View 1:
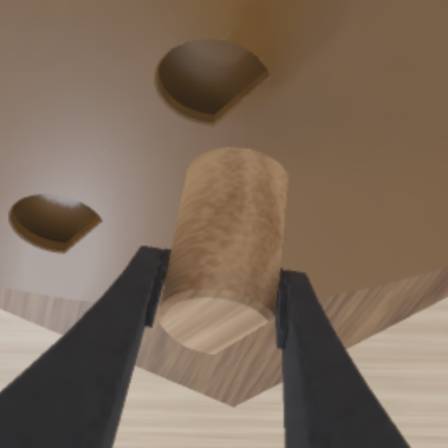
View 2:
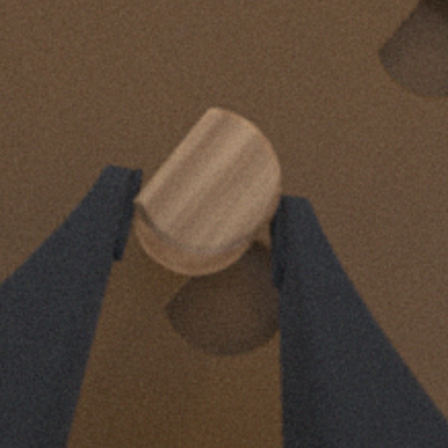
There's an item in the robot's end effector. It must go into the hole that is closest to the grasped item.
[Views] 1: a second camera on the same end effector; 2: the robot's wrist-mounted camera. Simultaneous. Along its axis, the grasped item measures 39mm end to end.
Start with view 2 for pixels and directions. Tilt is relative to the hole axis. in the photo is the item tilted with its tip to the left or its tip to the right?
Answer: left
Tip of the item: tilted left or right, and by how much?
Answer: Left by 2°
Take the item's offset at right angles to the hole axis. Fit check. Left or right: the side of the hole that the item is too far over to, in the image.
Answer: Left
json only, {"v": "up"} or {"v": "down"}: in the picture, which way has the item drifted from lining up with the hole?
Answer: {"v": "up"}
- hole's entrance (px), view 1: (213, 84)
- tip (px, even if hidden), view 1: (239, 179)
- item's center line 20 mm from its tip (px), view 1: (228, 250)
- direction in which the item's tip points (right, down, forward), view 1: [0.10, -0.72, 0.69]
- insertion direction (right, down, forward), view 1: [0.06, -0.72, 0.70]
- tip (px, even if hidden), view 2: (194, 214)
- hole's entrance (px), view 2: (227, 293)
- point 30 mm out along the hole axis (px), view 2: (233, 282)
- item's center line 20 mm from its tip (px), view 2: (200, 198)
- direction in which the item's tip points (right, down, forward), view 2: [-0.09, 0.32, 0.94]
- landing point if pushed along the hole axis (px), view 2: (194, 225)
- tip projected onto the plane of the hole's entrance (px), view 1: (243, 129)
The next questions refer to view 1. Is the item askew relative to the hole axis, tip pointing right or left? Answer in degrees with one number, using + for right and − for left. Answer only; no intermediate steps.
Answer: +2
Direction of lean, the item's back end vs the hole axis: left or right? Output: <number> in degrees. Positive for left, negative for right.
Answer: +2
